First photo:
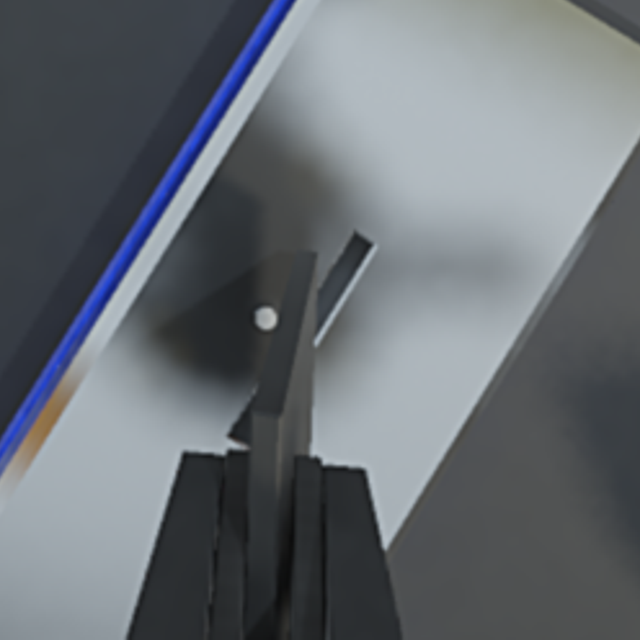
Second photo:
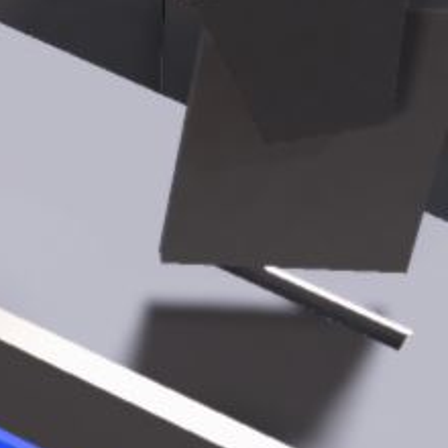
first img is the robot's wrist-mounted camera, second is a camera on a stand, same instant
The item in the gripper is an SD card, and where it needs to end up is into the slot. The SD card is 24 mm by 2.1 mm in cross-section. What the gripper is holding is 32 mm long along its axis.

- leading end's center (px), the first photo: (303, 374)
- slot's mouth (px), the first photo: (301, 340)
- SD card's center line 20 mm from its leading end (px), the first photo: (280, 493)
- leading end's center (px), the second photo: (282, 262)
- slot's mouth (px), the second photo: (289, 288)
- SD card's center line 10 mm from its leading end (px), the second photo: (300, 185)
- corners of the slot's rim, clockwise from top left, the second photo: (183, 228), (409, 332), (399, 349), (172, 244)
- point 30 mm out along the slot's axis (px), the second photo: (355, 79)
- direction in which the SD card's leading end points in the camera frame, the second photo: [-0.05, 0.73, 0.68]
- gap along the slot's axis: 0.0039 m
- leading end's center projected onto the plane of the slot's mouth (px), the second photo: (274, 287)
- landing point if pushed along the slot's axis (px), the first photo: (301, 355)
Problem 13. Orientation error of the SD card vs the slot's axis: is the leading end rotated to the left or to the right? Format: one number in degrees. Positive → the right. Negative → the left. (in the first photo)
8
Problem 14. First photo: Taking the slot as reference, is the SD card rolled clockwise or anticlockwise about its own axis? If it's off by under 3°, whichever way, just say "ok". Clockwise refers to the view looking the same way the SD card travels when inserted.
anticlockwise
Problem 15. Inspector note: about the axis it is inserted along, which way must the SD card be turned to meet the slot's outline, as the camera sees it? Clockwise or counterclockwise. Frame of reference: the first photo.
clockwise
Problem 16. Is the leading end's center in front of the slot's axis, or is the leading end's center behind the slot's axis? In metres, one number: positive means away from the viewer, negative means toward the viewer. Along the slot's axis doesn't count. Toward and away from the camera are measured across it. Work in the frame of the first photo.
0.0015
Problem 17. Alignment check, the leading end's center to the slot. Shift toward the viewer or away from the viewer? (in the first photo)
toward
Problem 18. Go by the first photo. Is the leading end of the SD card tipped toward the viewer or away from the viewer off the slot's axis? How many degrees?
1° away
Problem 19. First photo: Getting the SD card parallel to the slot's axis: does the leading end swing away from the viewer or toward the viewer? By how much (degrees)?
1° toward
